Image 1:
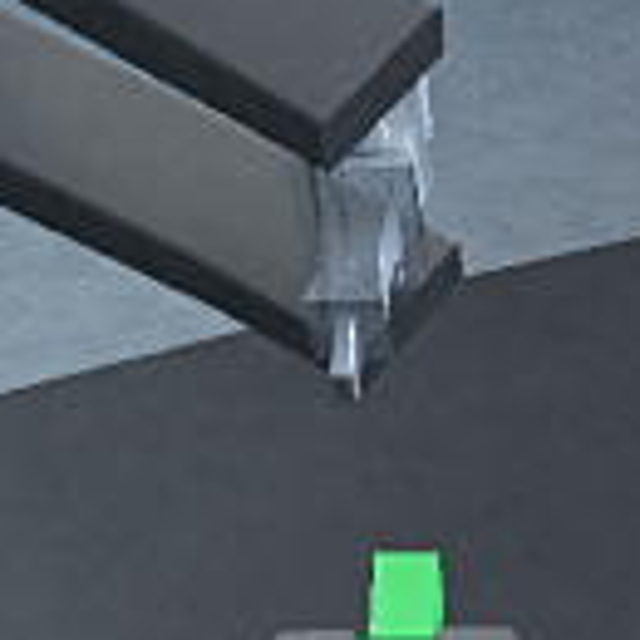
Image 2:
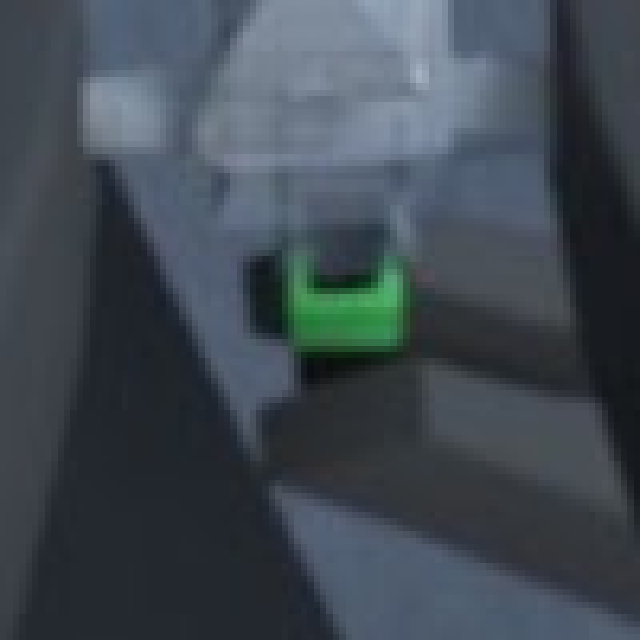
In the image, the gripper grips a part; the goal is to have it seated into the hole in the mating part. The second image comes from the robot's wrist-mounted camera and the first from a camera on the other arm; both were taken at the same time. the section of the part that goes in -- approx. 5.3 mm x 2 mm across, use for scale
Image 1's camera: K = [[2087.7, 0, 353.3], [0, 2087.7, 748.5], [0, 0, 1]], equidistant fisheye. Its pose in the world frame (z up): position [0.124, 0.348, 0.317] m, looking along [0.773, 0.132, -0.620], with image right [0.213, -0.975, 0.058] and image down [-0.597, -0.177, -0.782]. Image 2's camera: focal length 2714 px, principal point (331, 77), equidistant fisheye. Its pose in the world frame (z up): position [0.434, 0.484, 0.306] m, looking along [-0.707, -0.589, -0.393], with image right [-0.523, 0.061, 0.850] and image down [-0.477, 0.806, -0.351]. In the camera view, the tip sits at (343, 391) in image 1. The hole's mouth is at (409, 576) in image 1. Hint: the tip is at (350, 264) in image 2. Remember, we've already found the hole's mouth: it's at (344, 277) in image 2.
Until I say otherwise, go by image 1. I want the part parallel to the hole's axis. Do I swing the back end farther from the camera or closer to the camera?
Closer
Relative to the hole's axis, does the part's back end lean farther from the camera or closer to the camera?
Farther
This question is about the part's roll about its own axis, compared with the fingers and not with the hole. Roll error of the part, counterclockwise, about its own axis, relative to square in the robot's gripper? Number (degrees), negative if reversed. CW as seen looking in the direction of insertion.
-2
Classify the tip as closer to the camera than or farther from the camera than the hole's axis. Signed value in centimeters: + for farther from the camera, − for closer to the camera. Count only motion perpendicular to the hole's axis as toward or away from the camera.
+0.04
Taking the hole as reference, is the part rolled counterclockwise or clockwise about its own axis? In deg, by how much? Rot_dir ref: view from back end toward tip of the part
Clockwise, 1°
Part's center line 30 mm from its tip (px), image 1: (366, 145)
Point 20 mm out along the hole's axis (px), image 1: (421, 382)
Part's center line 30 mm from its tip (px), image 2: (324, 71)
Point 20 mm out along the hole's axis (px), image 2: (342, 169)
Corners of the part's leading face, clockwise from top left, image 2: (314, 252), (387, 250), (387, 276), (314, 278)
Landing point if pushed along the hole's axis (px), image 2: (352, 359)
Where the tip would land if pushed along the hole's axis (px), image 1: (329, 573)
